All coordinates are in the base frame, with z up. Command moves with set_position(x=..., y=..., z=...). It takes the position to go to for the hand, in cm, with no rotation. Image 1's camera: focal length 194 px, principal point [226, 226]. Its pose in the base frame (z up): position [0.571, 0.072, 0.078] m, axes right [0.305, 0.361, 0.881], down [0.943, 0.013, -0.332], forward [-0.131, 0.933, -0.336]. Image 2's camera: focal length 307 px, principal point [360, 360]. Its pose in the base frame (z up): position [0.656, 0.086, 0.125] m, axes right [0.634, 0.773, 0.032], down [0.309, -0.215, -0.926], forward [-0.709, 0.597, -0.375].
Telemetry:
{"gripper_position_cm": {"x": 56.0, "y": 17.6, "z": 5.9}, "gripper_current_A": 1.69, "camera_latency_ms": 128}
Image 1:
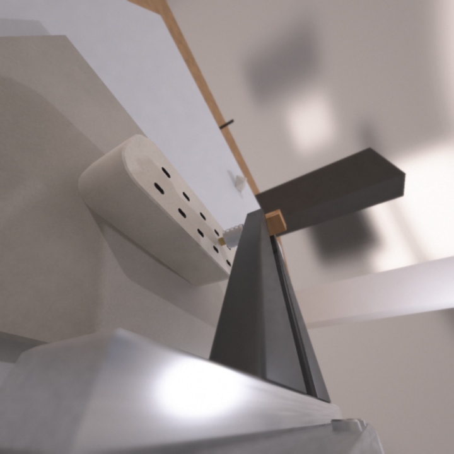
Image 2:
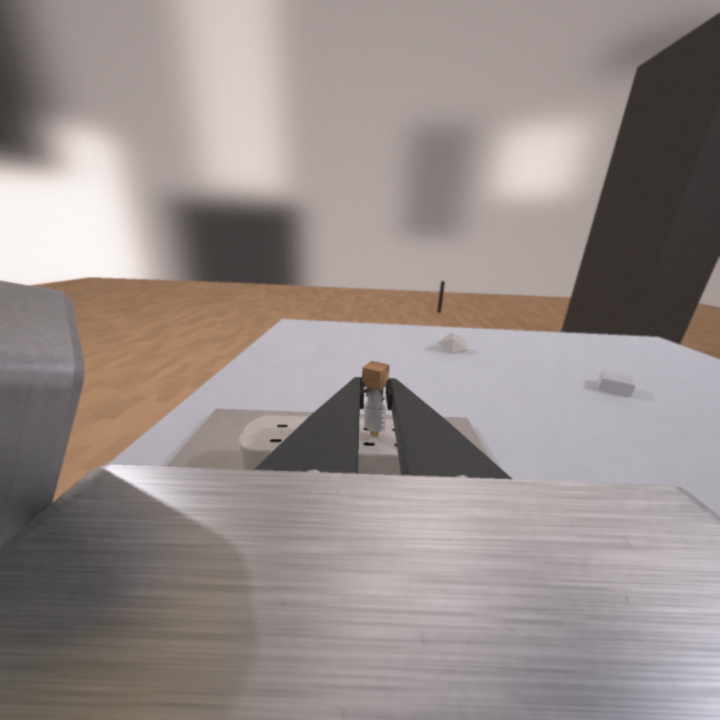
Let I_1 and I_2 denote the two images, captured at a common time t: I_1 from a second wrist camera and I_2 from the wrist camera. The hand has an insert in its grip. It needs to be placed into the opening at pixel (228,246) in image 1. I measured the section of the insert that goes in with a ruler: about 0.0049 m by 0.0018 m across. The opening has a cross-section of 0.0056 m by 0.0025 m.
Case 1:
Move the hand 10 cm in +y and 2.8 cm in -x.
set_position(x=53.2, y=27.6, z=5.9)
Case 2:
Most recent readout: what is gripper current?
1.69 A
